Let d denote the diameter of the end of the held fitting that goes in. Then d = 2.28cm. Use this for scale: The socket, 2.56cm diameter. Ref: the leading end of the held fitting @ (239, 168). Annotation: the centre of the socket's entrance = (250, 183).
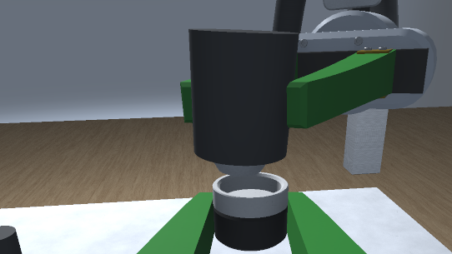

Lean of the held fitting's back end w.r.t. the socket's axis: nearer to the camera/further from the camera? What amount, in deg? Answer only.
nearer, 1°
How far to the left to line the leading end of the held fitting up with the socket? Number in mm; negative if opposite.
-4.3
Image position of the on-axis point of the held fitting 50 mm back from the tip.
(244, 32)
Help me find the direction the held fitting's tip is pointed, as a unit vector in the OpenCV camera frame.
[-0.04, 0.90, 0.44]
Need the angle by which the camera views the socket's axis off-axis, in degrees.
70°
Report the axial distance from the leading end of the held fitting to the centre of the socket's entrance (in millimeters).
6.7 mm
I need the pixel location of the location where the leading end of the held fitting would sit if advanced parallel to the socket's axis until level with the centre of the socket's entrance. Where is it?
(240, 184)
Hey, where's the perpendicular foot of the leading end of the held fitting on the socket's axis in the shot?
(250, 167)
